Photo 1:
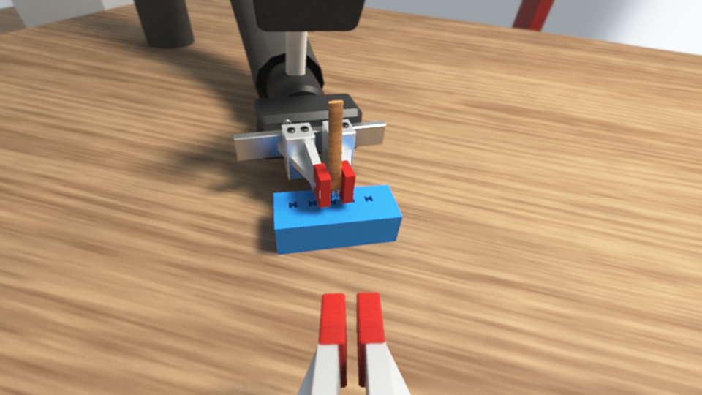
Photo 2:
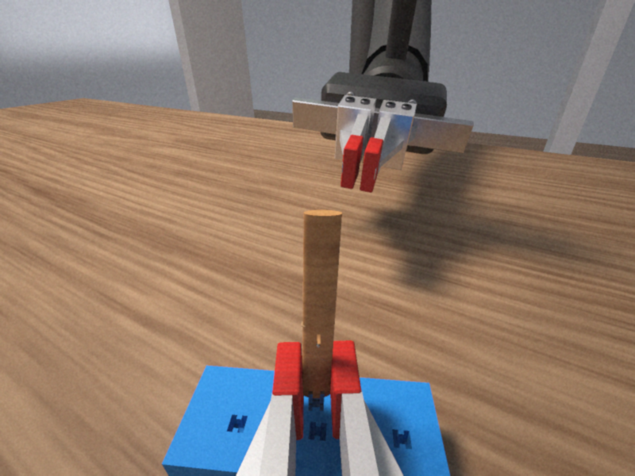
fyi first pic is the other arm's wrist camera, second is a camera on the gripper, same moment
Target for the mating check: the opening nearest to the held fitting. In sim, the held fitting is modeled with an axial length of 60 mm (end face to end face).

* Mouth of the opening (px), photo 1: (331, 201)
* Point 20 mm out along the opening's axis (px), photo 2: (316, 388)
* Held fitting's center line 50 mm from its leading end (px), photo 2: (321, 256)

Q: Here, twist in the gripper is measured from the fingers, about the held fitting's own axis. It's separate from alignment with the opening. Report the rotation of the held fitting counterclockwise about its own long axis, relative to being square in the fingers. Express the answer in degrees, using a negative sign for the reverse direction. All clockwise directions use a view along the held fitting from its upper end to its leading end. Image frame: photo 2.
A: 0
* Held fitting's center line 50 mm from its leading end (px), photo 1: (335, 120)
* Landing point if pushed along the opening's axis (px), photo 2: (316, 416)

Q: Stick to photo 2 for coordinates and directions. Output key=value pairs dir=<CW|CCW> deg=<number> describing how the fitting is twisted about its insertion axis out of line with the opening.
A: dir=CCW deg=7

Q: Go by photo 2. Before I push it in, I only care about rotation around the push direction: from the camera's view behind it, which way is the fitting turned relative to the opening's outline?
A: Counterclockwise
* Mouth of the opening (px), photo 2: (317, 431)
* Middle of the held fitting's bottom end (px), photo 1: (334, 198)
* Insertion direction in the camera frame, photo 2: [0.01, 0.85, 0.53]
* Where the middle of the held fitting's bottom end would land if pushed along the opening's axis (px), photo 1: (334, 206)
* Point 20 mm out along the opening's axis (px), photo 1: (333, 175)

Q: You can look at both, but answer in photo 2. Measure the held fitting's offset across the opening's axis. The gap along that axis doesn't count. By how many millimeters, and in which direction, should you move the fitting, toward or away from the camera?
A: 3.9 mm toward the camera

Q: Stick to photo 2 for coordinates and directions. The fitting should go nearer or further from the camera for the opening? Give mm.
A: Nearer, 3.9 mm.
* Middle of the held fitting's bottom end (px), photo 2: (315, 404)

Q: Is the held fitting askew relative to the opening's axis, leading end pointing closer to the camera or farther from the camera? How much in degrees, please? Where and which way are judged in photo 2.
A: 0°
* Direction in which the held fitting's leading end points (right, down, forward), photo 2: [-0.02, 0.85, 0.52]

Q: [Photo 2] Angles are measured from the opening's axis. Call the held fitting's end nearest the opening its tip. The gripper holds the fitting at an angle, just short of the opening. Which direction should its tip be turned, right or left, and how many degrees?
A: Right, 2 degrees

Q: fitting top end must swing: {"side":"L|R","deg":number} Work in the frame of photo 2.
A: {"side":"L","deg":2}

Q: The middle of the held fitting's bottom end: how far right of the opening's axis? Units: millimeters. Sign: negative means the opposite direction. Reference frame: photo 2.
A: -0.4
